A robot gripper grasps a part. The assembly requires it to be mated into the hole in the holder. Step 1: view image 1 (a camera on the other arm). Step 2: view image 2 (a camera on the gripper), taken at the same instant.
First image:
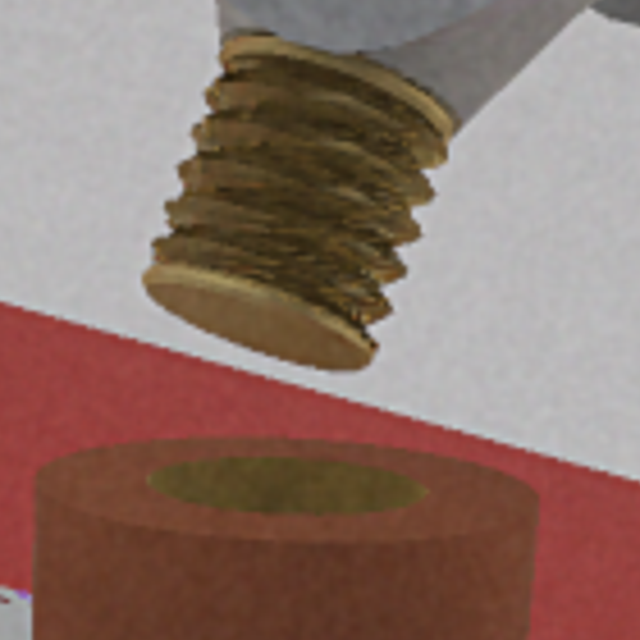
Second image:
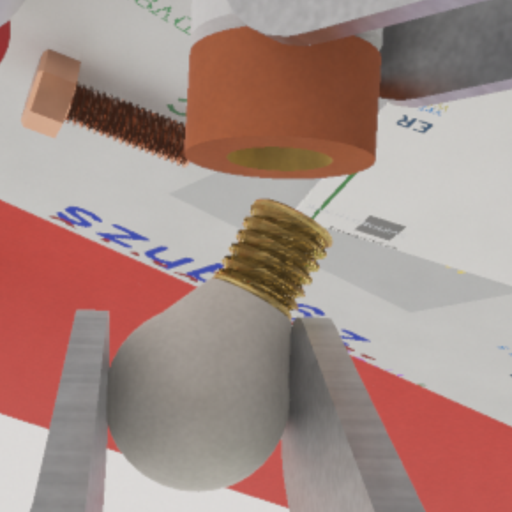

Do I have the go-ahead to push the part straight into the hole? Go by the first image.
No. Tilt the part's back end 17 degrees left and 20 degrees toward the camera, pivoting on its leading end. Move the part 2 mm right and 2 mm away from the camera. Then guide it straight in.
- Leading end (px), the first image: [254, 328]
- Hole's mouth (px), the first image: [286, 484]
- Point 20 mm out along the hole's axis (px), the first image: [308, 51]
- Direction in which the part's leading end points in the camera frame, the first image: [-0.34, 0.94, 0.03]
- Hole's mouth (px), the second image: [279, 159]
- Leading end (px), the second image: [294, 220]
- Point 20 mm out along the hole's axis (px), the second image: [271, 314]
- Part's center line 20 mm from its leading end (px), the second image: [220, 355]
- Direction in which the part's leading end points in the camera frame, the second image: [0.48, -0.88, 0.05]
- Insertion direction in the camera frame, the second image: [0.05, -1.00, -0.01]
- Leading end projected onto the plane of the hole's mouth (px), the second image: [297, 161]
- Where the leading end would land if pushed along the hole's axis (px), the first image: [246, 490]
